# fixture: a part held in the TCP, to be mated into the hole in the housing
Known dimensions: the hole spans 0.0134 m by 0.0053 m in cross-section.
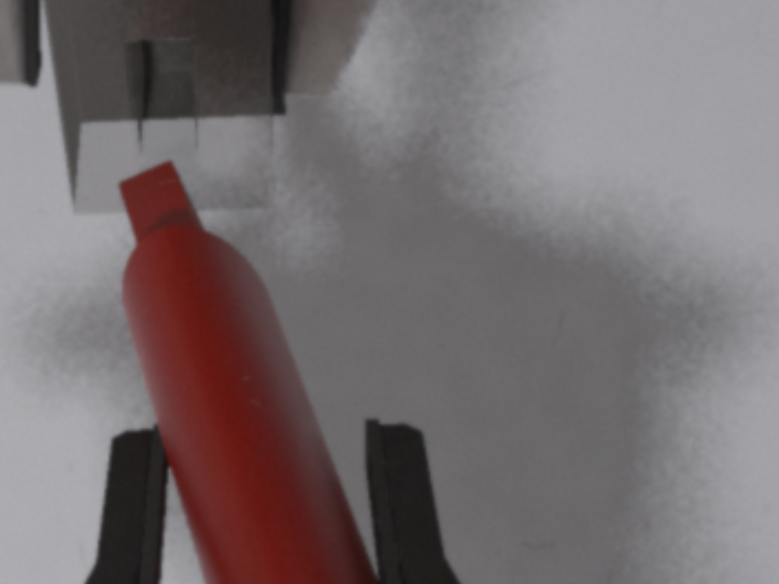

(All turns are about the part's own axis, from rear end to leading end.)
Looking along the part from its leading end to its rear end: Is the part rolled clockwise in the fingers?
Yes
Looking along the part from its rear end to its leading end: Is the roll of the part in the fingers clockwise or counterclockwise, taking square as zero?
Counterclockwise
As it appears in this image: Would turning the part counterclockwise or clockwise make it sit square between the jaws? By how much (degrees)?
16 degrees clockwise
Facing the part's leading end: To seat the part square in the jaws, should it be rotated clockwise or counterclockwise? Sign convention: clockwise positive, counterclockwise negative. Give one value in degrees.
-16
